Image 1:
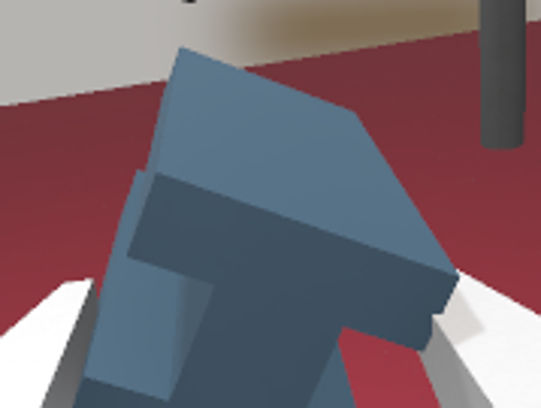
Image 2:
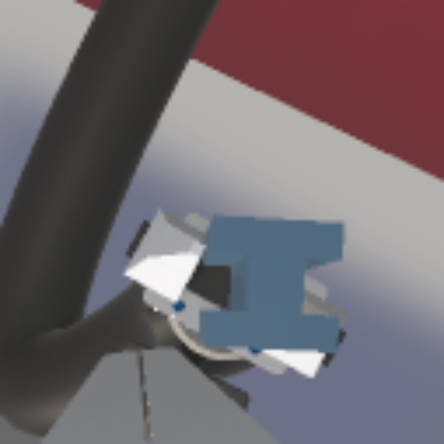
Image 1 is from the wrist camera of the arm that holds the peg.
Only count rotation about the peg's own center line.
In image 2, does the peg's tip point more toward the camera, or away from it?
Toward

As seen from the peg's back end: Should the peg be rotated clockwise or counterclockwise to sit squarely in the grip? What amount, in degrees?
Counterclockwise, 26.0 deg

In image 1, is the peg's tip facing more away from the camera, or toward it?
Away
